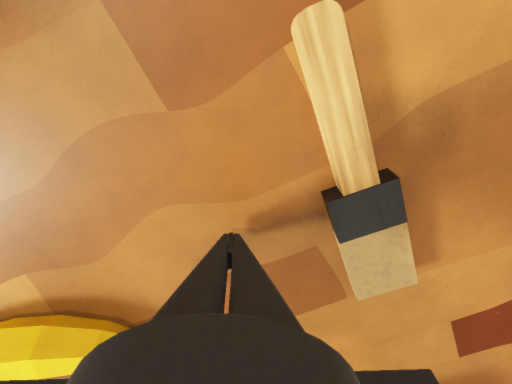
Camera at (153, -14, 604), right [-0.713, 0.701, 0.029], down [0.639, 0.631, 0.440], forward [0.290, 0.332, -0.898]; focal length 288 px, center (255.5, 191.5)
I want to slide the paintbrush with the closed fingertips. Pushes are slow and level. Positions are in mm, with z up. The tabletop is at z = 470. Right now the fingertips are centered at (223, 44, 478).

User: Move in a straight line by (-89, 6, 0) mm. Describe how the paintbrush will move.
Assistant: It slides, and turns clockwise by about 20° (seen from above).

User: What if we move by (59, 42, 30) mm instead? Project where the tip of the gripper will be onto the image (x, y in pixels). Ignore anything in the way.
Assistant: (210, 381)
